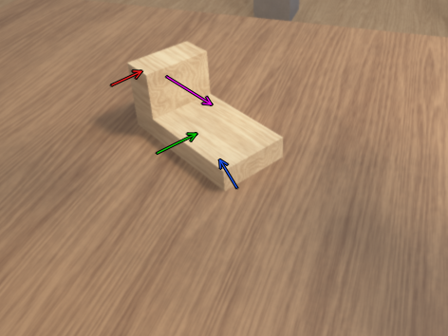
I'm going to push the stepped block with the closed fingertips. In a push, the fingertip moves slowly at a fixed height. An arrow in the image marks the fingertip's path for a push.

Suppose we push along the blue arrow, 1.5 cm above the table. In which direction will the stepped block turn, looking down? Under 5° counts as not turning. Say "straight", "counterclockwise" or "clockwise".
straight
